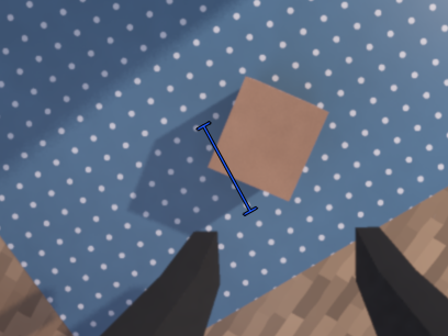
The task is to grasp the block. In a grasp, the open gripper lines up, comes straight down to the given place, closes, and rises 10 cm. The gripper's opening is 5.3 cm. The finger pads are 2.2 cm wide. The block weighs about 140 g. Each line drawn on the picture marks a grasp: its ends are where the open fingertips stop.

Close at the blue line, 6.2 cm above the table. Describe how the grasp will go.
The fingers miss it, and close on air.
